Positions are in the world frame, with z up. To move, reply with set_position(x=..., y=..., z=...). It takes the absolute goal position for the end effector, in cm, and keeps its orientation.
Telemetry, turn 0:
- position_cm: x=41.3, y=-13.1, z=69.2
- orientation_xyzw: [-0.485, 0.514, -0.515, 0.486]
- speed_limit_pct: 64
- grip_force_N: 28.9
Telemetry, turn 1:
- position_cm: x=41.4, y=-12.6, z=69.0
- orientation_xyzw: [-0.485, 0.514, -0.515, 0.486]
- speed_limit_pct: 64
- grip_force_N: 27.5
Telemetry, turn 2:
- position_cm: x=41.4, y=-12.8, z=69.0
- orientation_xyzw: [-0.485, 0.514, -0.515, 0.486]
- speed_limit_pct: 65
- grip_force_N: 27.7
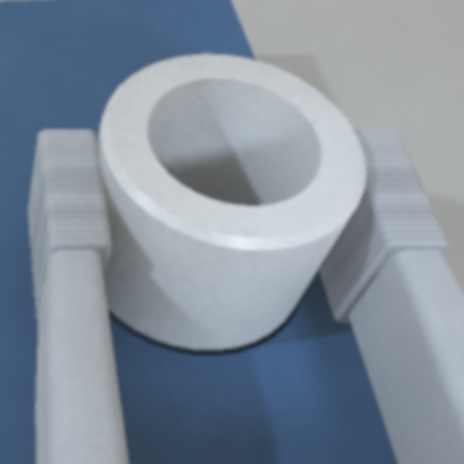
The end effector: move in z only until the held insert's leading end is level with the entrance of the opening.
set_position(x=41.4, y=-12.8, z=68.8)
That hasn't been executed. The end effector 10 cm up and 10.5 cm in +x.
set_position(x=51.9, y=-12.8, z=79.0)
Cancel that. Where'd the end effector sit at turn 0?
x=41.3, y=-13.1, z=69.2
